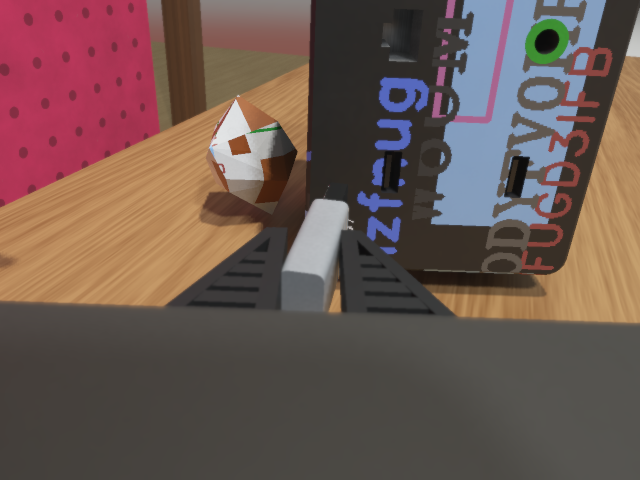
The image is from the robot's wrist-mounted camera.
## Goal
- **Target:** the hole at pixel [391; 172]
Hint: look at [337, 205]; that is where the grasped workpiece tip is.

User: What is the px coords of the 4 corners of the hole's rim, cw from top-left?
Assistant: [384, 150], [402, 151], [397, 193], [380, 192]

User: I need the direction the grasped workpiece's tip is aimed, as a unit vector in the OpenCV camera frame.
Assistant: [0.19, -0.48, 0.86]

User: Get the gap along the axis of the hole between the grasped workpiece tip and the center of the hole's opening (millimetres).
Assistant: 20.2 mm

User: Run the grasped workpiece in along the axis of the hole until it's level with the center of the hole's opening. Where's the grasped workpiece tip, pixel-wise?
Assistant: [336, 175]

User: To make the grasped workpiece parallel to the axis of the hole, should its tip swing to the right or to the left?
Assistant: Left
